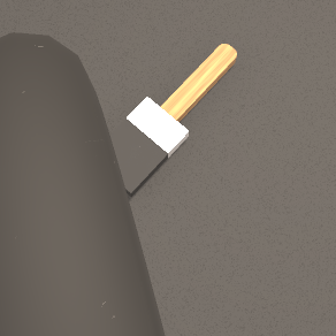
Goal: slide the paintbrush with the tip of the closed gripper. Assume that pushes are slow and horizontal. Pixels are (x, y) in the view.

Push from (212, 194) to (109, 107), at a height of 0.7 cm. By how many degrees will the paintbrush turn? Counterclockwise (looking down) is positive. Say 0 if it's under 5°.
-45
